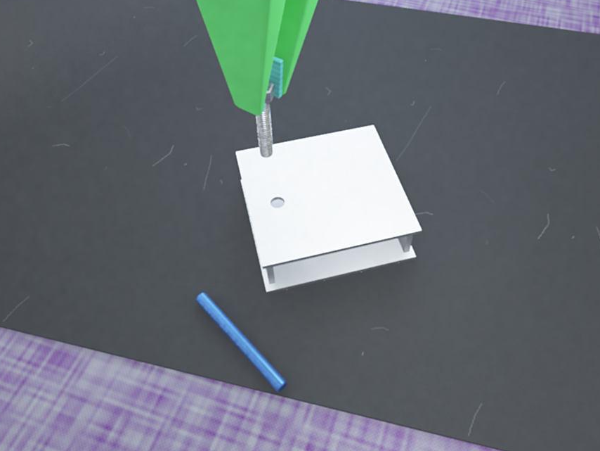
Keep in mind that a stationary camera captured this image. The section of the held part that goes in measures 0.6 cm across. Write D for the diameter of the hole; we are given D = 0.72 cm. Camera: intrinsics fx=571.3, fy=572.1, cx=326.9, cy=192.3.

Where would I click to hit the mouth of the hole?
(277, 202)

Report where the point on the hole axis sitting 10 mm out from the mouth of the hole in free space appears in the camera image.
(276, 189)

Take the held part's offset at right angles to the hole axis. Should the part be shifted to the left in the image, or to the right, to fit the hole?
It should be shifted to the right.

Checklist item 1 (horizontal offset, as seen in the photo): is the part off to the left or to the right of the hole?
Left

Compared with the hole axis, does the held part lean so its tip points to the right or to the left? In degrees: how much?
Left, 1 degree

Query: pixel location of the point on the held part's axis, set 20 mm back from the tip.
(263, 118)

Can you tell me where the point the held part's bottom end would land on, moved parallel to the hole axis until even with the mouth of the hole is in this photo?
(272, 200)

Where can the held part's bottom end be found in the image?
(266, 153)

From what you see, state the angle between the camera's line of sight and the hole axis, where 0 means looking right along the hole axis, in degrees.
39 degrees

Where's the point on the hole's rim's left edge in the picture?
(270, 203)

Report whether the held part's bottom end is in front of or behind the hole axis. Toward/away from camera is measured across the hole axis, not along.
Behind

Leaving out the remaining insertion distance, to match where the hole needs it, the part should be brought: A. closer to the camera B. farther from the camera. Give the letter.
A
